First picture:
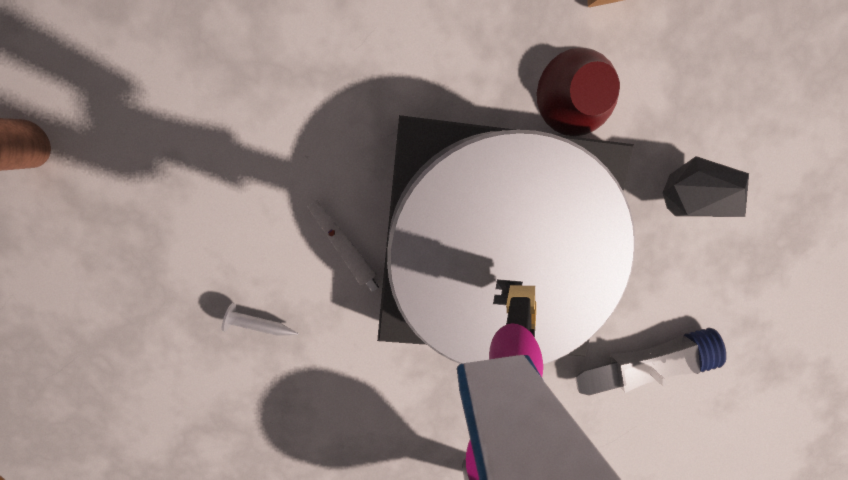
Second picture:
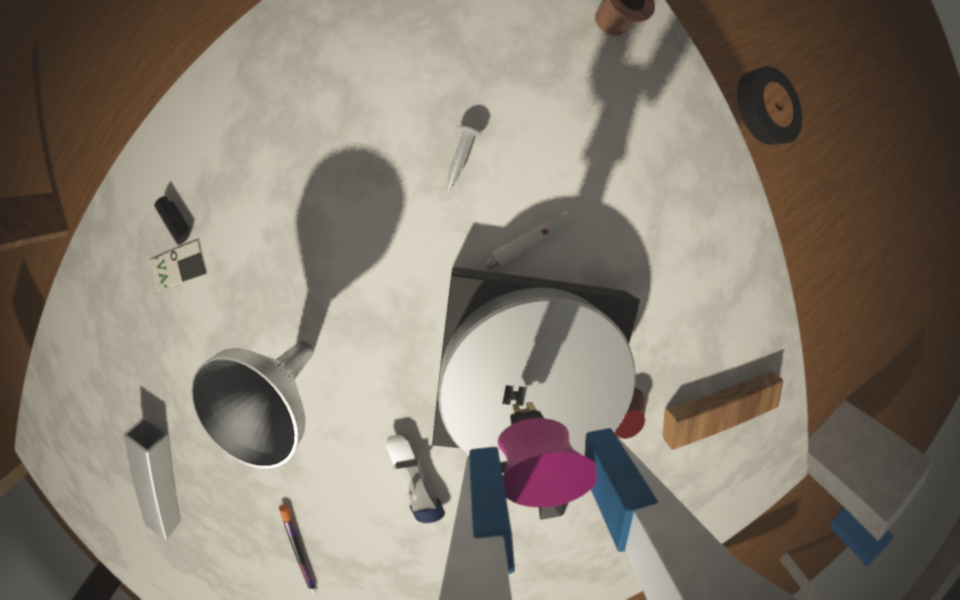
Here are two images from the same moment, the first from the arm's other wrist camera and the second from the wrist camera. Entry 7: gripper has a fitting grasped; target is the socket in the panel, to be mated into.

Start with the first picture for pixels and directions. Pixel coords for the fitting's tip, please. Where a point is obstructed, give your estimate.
[523, 296]

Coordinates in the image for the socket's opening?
[507, 292]

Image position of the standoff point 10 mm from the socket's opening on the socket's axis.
[515, 303]

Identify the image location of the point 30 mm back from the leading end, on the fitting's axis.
[518, 341]

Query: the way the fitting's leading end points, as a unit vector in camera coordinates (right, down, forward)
[0.27, -0.31, 0.91]

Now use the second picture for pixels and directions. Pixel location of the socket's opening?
[514, 395]

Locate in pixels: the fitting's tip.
[523, 412]

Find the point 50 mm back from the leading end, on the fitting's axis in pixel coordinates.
[537, 447]

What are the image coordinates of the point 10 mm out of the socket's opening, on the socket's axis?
[517, 406]

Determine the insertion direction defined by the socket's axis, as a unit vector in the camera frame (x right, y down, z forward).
[-0.05, -0.25, 0.97]

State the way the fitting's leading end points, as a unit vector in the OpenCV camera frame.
[0.03, 0.08, 1.00]

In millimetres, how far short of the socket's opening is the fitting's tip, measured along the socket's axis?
9.9 mm

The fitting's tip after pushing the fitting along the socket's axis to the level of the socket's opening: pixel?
[519, 401]

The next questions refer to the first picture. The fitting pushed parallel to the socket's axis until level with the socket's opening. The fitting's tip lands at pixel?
[515, 286]

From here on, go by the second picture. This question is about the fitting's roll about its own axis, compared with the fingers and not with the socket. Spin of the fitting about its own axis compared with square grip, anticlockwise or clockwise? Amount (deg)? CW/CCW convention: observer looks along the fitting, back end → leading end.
0°

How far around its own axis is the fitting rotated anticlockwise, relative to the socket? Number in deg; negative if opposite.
14

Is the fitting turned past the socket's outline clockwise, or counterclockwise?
counterclockwise

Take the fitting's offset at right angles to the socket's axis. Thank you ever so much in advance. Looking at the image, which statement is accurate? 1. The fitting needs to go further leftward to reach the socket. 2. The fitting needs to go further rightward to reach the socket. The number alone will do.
1

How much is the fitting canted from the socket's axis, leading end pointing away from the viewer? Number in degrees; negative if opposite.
20

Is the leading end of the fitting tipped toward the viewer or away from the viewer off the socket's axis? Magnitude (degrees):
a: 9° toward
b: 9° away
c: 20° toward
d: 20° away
d

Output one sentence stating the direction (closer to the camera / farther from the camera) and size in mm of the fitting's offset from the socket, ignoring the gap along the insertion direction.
The fitting is 3.6 mm farther from the camera.

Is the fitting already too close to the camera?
No

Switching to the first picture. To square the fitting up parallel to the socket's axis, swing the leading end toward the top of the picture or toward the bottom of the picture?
Down

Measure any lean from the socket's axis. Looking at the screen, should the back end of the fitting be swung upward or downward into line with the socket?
upward
